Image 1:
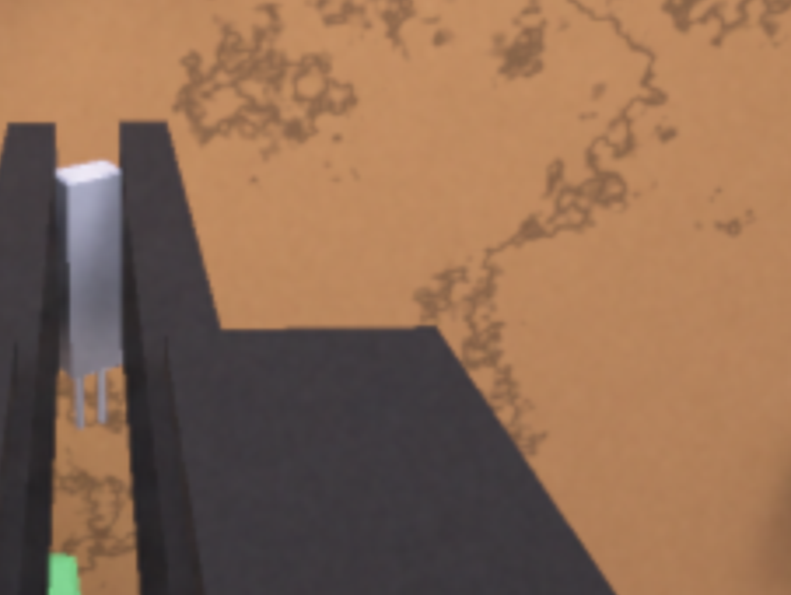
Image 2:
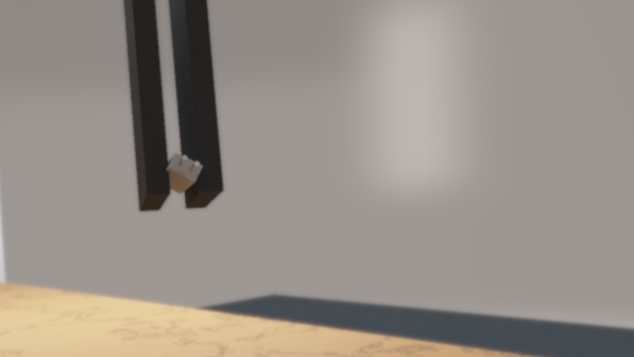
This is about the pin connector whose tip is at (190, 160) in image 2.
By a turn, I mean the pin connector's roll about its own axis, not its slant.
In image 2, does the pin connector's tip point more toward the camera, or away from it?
toward
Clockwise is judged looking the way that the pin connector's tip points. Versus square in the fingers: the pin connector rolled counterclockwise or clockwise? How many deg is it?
counterclockwise, 29 degrees
